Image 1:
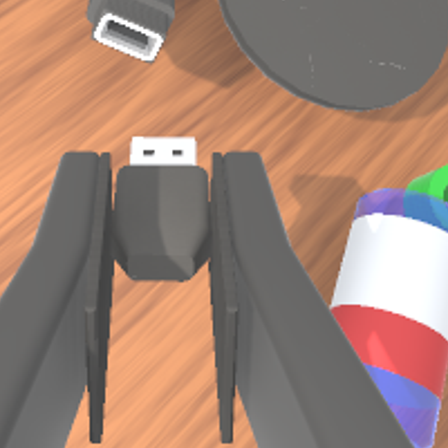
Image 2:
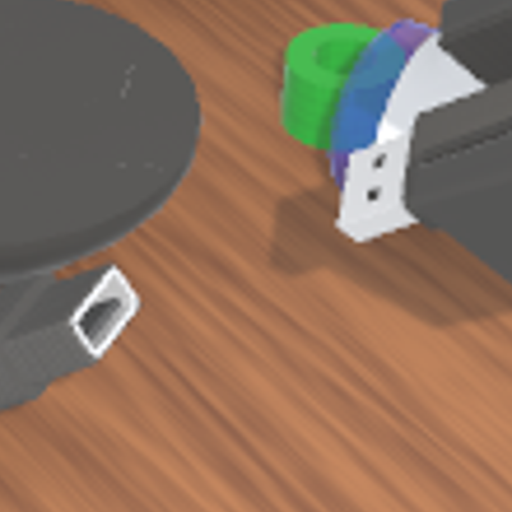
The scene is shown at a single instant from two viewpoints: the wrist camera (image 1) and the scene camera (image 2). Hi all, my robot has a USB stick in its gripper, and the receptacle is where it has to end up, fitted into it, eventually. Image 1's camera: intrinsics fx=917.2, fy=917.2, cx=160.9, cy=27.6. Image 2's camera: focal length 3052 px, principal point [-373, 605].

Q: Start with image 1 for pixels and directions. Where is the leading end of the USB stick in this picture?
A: [163, 146]
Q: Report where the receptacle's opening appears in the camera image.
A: [128, 37]
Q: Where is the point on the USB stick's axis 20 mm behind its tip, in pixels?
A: [161, 209]
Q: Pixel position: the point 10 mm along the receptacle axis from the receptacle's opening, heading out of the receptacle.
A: [126, 57]
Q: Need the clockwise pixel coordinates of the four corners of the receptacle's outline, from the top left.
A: [107, 17], [158, 39], [149, 57], [98, 36]
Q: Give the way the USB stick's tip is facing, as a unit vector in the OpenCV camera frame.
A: [0.02, -0.41, 0.91]
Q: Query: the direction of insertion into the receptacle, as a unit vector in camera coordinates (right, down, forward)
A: [0.01, -0.42, 0.91]
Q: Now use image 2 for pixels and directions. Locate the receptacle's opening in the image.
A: [105, 312]
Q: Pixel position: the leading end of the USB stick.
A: [353, 198]
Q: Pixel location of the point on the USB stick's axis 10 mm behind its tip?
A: [413, 177]
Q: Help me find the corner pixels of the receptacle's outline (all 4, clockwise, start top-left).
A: [115, 273], [134, 302], [95, 351], [75, 323]
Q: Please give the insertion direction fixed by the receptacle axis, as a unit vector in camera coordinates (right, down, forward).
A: [-0.62, 0.19, 0.76]
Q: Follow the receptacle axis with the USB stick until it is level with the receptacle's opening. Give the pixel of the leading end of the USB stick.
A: [133, 278]
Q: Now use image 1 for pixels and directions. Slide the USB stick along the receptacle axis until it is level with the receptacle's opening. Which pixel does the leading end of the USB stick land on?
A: [164, 53]
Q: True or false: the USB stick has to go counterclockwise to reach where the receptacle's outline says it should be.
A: False.
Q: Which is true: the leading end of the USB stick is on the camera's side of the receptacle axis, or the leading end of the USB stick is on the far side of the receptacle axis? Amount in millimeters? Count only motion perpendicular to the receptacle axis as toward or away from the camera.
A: 4 mm to the far side
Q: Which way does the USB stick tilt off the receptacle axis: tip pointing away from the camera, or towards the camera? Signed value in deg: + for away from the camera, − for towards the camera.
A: 0
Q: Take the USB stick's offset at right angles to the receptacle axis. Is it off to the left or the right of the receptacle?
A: right
